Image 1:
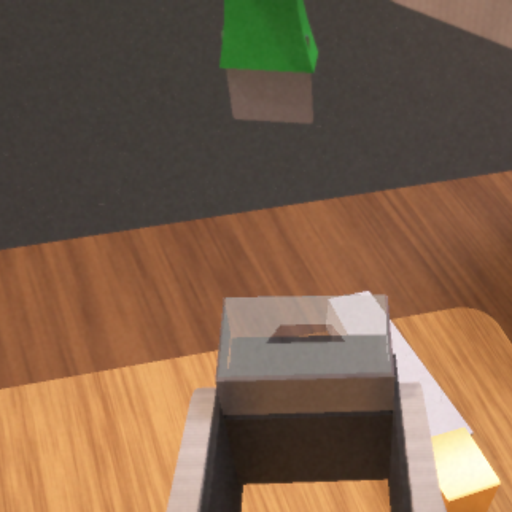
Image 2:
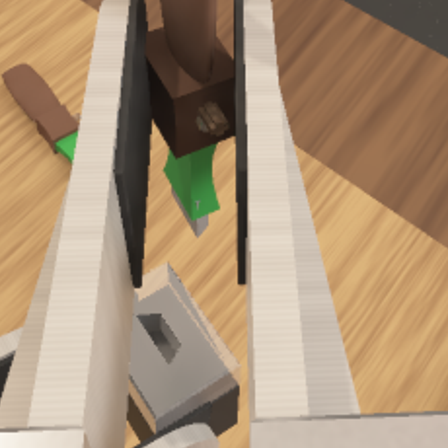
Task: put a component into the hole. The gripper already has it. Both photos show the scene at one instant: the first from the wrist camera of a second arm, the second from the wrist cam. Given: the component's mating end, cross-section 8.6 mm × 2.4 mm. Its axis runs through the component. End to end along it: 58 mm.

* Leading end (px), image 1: (275, 115)
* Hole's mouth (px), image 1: (305, 333)
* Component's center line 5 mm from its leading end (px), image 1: (270, 68)
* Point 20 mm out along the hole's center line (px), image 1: (294, 199)
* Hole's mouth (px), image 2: (161, 334)
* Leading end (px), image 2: (191, 213)
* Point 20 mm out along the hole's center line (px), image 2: (156, 267)
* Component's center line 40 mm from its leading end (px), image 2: (186, 7)
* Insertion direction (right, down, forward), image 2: [-0.07, 0.69, 0.72]
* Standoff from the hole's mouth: 25.6 mm
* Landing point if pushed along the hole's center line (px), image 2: (193, 303)
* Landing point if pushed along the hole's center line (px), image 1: (292, 297)

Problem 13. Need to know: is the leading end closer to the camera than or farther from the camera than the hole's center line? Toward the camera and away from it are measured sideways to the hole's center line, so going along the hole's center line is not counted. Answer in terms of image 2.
Farther

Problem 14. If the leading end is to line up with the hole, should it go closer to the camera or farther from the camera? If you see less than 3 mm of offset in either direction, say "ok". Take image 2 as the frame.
Closer

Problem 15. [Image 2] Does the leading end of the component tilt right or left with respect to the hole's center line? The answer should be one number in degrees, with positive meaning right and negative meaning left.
0

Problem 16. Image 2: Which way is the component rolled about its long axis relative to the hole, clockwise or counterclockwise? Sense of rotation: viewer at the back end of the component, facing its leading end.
Clockwise

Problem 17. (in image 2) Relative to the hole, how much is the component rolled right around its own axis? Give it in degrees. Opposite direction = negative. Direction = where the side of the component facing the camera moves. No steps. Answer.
-6

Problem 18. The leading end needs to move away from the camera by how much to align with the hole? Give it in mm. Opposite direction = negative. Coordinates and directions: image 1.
-7.1

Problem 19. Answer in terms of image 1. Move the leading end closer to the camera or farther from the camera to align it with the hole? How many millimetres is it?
Closer, 7.1 mm

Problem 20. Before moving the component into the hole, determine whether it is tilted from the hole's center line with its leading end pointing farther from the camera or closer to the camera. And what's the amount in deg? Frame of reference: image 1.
0°
